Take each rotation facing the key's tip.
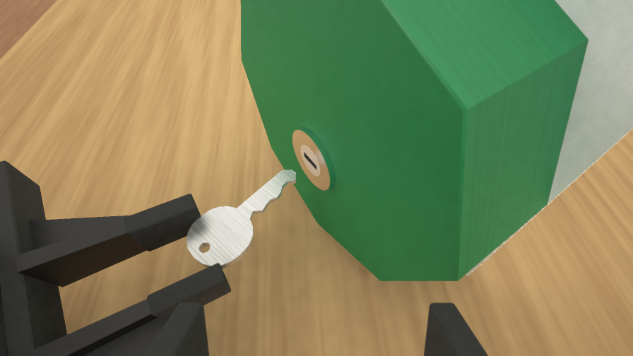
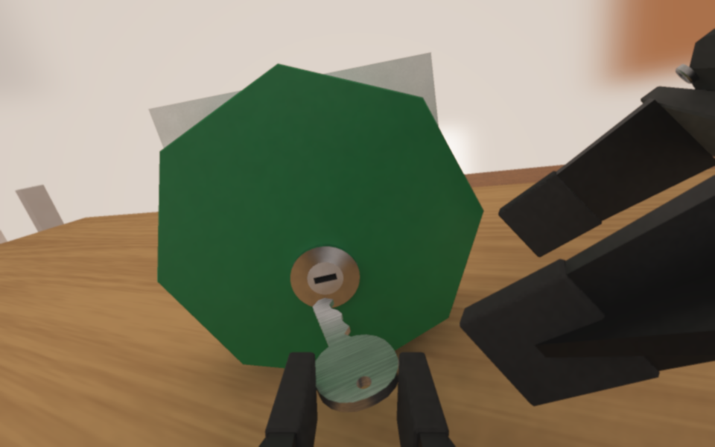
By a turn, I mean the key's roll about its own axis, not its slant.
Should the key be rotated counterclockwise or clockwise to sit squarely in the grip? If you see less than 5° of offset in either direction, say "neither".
Counterclockwise
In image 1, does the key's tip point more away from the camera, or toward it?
Away
